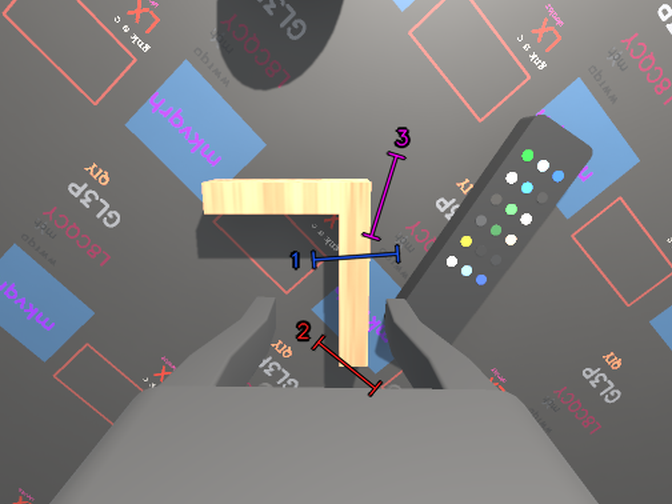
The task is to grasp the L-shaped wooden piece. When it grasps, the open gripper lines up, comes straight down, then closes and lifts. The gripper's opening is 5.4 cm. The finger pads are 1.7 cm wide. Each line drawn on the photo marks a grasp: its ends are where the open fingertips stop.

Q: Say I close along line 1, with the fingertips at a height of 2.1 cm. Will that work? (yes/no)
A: yes
